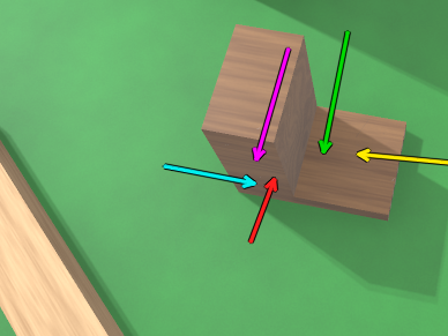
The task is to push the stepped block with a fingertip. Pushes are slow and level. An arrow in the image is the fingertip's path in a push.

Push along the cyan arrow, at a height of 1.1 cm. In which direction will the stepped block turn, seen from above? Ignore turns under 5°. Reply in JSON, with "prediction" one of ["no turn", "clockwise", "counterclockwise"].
{"prediction": "counterclockwise"}
